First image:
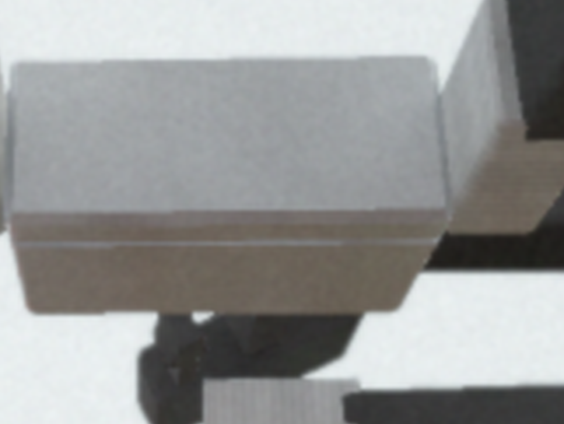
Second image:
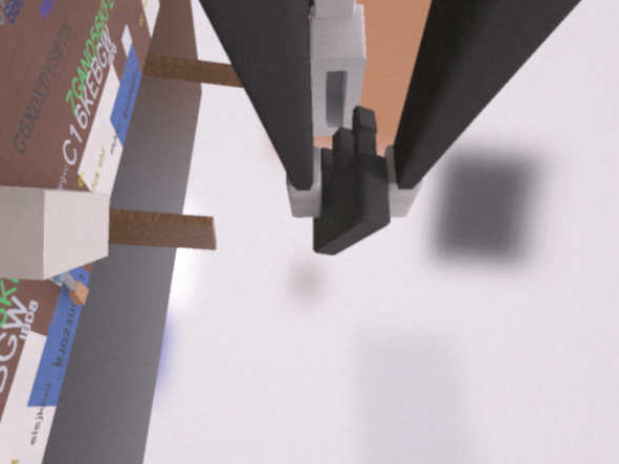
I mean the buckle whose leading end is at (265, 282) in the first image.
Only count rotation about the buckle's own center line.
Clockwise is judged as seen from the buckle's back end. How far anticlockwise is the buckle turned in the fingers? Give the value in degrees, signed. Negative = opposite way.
-25
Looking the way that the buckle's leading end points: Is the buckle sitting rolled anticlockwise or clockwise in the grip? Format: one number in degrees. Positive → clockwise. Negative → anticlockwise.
25
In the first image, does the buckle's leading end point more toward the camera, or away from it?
toward
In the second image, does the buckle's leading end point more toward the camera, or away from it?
away
